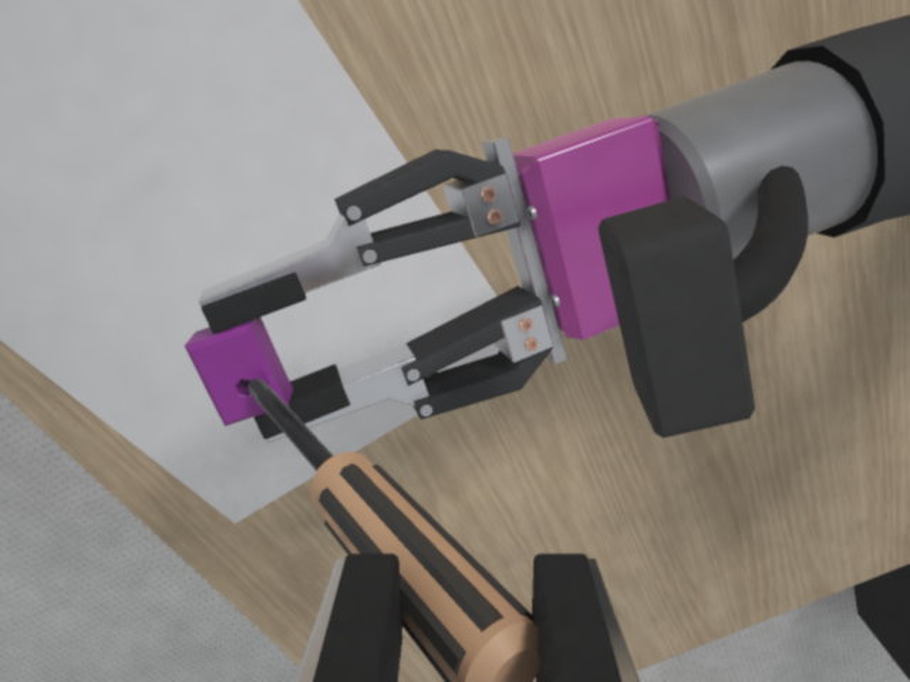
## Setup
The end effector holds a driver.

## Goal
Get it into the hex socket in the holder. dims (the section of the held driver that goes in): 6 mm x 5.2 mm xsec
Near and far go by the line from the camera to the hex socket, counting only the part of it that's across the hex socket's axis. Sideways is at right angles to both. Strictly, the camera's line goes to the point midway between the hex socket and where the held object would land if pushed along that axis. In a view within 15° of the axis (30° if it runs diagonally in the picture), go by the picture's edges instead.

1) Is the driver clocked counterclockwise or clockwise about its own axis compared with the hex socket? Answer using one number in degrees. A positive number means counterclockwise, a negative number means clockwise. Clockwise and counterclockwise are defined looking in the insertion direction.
-17
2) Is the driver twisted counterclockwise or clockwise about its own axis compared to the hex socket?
Clockwise
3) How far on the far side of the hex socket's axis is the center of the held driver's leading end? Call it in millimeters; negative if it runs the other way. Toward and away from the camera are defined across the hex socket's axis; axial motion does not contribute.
-3.0
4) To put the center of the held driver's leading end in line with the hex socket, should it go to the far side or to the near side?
Far side
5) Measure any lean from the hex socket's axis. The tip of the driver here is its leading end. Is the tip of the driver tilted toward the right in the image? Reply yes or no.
no
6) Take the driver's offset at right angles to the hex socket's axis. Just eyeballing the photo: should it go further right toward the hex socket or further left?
It should go further left.
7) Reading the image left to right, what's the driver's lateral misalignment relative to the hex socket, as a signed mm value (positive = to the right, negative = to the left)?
+3.0 mm
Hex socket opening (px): (244, 388)
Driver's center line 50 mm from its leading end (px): (315, 453)
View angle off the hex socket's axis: 27°
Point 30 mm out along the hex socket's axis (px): (224, 431)
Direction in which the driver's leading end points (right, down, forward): [-0.56, -0.31, 0.77]
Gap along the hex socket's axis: 1.2 mm
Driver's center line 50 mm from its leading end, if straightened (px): (221, 464)
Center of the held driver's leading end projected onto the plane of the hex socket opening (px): (256, 384)
